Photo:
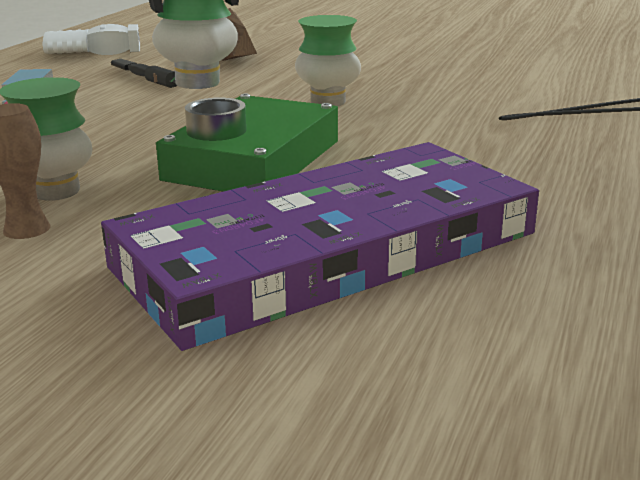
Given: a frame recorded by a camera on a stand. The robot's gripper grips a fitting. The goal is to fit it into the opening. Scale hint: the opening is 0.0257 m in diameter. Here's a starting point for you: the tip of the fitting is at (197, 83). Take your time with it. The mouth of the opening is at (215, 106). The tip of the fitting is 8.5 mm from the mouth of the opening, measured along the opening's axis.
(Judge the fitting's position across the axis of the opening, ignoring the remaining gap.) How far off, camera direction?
16 mm too far from the camera.

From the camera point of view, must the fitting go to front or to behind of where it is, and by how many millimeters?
To front, 16 mm

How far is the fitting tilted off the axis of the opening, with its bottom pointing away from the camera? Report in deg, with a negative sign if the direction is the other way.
-1

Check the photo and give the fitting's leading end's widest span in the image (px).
42

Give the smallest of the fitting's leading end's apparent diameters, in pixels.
10

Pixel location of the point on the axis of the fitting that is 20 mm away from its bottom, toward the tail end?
(195, 48)

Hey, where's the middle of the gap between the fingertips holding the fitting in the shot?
(194, 6)

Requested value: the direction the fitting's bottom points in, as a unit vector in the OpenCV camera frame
[-0.01, 0.91, 0.41]

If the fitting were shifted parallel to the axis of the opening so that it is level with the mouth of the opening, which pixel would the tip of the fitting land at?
(198, 98)

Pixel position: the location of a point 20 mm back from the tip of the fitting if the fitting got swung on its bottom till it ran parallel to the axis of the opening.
(195, 48)

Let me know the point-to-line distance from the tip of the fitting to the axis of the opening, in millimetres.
19
